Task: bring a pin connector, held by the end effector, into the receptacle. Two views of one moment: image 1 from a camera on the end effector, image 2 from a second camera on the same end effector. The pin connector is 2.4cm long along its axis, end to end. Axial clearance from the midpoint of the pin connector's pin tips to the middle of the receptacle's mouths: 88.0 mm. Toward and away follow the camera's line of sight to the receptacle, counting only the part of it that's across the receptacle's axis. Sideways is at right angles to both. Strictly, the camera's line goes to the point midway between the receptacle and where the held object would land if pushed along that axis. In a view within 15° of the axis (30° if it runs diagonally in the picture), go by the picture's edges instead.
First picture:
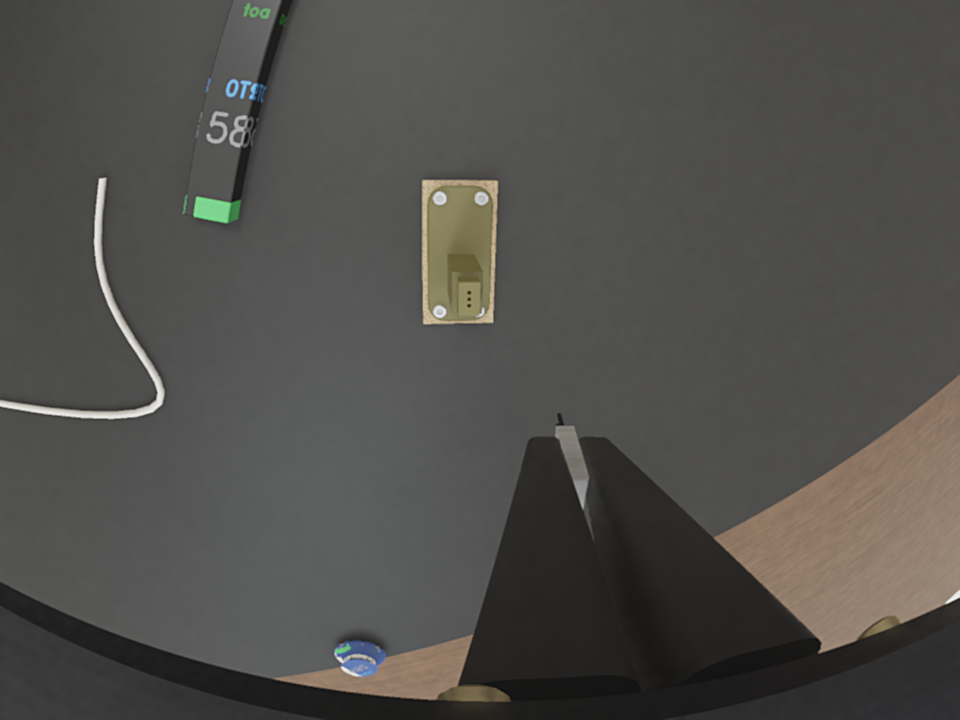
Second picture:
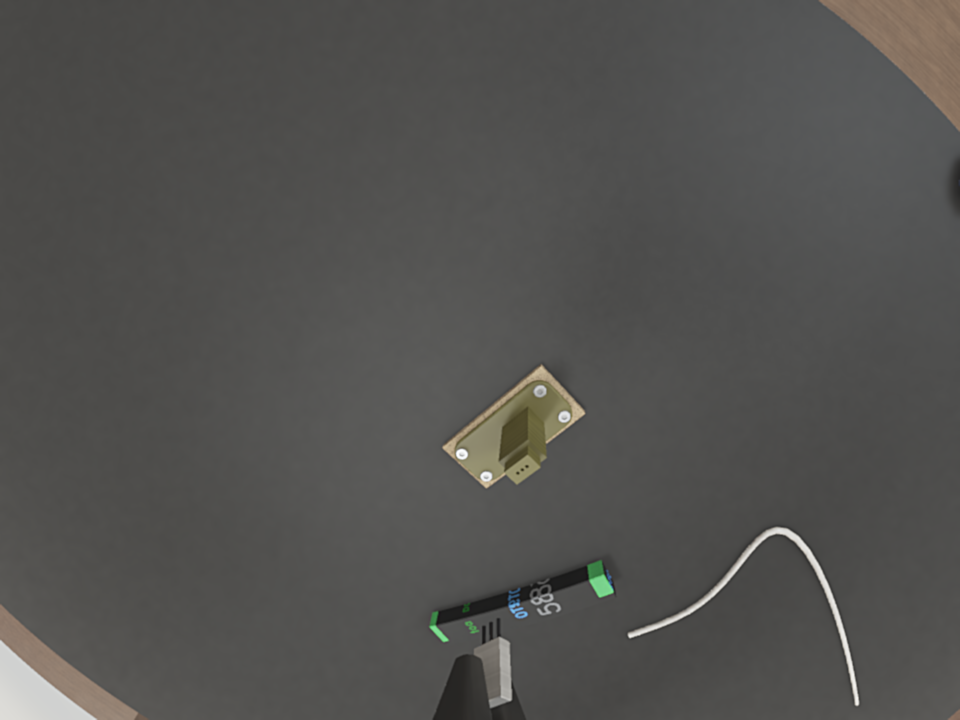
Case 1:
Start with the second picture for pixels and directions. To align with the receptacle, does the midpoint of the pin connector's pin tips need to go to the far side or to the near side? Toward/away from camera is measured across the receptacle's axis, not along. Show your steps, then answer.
The second picture: leading end at (491, 622), receptacle at (522, 470)
The first picture: leading end at (557, 425), receptacle at (469, 299)
Let g be the gap along the axis, d the offset away from the second picture's camera, and s the offset to the right in the second picture
s ≈ -7.0 mm
In the second picture it looks 40.7 mm out along the axis: 0.54 g + 0.84 d + 0.03 s = 40.7
In the first picture it looks 30.8 mm out along the axis: 0.31 g - 0.84 d + 0.44 s = 30.8
Solving: g = 88.0 mm, d = -7.9 mm
Answer: Far side

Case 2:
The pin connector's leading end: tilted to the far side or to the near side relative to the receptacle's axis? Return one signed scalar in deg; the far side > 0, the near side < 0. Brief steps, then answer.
If it were straight, the pin connector would be seen about 51° from end-on
It's seen about 56° from end-on
Its tail end leans 56 - 51 = 5° to the far side, so its leading end points to the near side
Answer: -5

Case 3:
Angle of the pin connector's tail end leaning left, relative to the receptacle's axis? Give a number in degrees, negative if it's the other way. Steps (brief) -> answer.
Leading end at (491, 622)
20 mm back along its center line: (491, 689)
If it were straight, that would be at (484, 685)
The difference has a component of 7.4 px right
At about 4.37 px/mm, that's 7.4 / 4.37 = 1.7 mm
Its tail end leans asin(1.7 / 20) = 5° that way, so its leading end points left
Answer: -5
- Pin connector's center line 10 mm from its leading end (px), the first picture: (564, 452)
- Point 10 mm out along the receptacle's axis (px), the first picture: (471, 307)
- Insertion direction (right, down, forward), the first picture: [-0.12, -0.41, 0.90]
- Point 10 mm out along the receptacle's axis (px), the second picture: (521, 483)
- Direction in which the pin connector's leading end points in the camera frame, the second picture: [0.00, -0.42, 0.91]
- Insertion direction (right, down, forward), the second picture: [0.08, -0.33, 0.94]
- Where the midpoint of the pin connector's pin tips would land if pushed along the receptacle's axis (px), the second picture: (506, 453)
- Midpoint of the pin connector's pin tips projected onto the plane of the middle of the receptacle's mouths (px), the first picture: (496, 300)
